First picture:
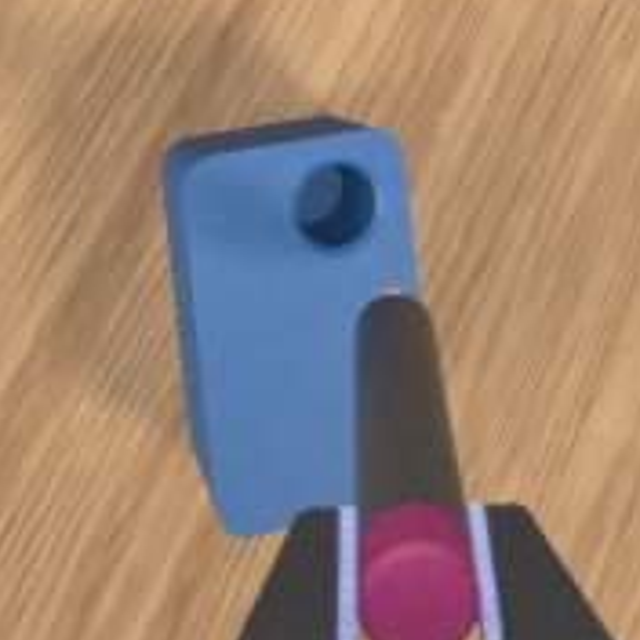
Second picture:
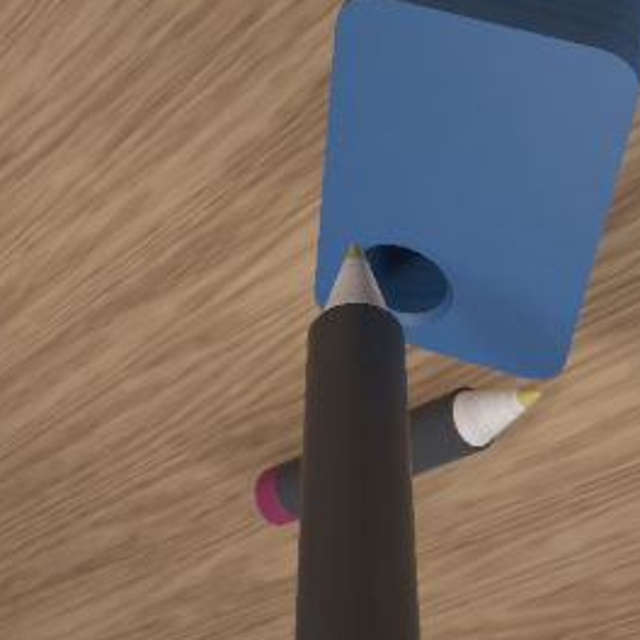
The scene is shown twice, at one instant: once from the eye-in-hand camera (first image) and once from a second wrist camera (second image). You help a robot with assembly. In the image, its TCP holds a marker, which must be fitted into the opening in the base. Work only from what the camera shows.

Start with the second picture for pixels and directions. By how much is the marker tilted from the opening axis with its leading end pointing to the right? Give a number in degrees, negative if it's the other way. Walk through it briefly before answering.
Leading end at [355, 246]
50 mm back along its center line: [356, 479]
If it were straight, that would be at [253, 489]
The difference has a component of 92.4 px to the right
At about 7.05 px/mm, that's 92.4 / 7.05 = 13.1 mm
Its back end leans asin(13.1 / 50) = 15° that way, so its leading end points to the left
Answer: -15

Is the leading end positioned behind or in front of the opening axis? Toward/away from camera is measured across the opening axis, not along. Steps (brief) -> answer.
The second picture: leading end at [355, 246], opening at [397, 285]
The first picture: leading end at [390, 287], opening at [339, 206]
Let g be the gap along the axis, d the offset away from the second picture's camera, and s the offset to the right in the second picture
s ≈ -9.7 mm
In the second picture it looks -3.7 mm out along the axis: 0.76 g + 0.65 d + 0.02 s = -3.7
In the first picture it looks 9.1 mm across the axis (down is positive): -0.88 d + 0.48 s = 9.1
Solving: g = 8.8 mm, d = -15.6 mm
Answer: In front

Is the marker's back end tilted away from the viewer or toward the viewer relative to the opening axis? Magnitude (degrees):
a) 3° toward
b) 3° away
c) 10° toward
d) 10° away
c
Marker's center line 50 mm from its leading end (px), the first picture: [401, 404]
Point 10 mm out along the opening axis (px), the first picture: [351, 213]
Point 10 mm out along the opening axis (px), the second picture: [383, 325]
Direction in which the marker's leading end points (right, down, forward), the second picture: [-0.02, -0.51, 0.86]
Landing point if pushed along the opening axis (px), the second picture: [370, 211]
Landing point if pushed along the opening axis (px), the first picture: [378, 278]

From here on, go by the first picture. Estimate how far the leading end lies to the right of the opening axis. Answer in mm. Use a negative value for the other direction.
9.0

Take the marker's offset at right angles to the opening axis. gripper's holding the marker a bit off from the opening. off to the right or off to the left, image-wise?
to the right

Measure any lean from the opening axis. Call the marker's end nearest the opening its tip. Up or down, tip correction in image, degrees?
Down 9°

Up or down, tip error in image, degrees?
Up 9°
